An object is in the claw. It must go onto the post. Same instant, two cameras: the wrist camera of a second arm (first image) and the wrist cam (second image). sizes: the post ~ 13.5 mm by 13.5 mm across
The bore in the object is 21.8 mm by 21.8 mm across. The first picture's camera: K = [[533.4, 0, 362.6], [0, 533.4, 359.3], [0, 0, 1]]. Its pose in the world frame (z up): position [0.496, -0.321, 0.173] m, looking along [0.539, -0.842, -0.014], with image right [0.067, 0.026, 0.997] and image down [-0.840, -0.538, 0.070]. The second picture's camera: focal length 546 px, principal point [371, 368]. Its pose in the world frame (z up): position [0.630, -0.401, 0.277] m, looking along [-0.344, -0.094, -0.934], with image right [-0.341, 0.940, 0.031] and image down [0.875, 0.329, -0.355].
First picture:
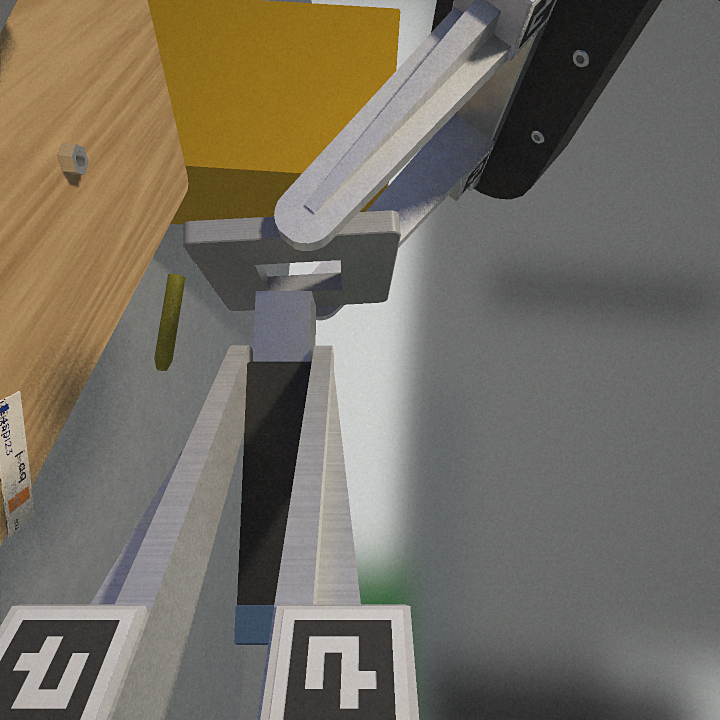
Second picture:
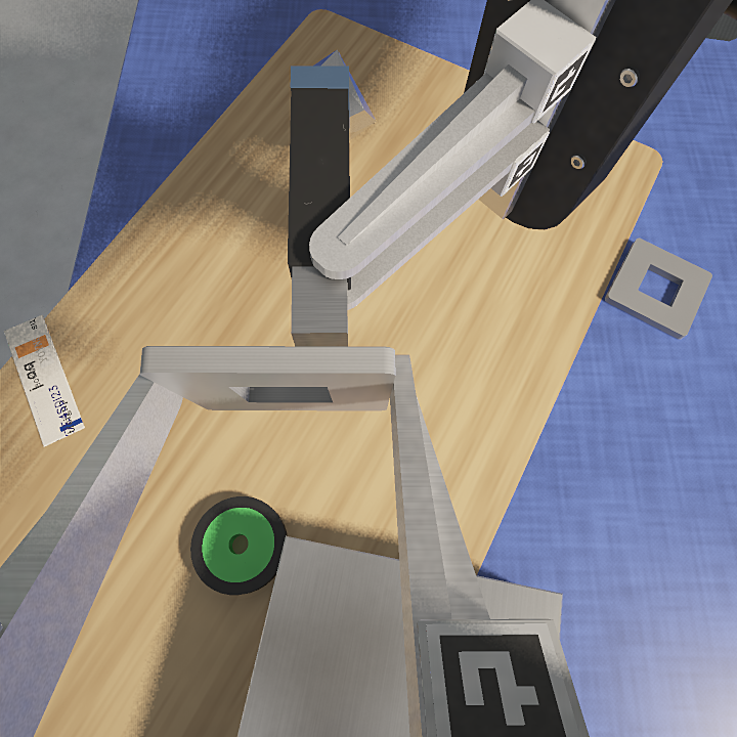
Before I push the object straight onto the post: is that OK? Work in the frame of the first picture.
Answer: No. Tilt the object's tail end 4 deg to the right, pivoting on its leading end. Move the object 3.6 mm to the left and 7.9 mm toward the viewer. Then push it straight on.
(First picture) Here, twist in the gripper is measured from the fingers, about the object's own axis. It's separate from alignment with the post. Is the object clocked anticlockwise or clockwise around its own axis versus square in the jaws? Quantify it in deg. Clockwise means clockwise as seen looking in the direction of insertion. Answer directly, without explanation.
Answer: 0 deg
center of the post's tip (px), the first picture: [287, 299]
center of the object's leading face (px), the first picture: [301, 278]
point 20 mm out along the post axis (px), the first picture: [289, 226]
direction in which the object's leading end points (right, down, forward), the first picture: [0.07, 0.97, -0.22]
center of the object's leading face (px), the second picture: [285, 373]
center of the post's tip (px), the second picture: [320, 342]
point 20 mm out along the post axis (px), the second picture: [320, 420]
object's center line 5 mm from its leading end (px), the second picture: [284, 393]
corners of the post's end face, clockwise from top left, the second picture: [290, 333], [347, 332], [348, 350], [296, 351]
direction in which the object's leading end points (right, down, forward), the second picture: [0.00, -0.98, 0.22]
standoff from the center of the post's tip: 8.7 mm
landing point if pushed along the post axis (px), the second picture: [286, 339]
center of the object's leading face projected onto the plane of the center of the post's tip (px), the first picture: [301, 308]
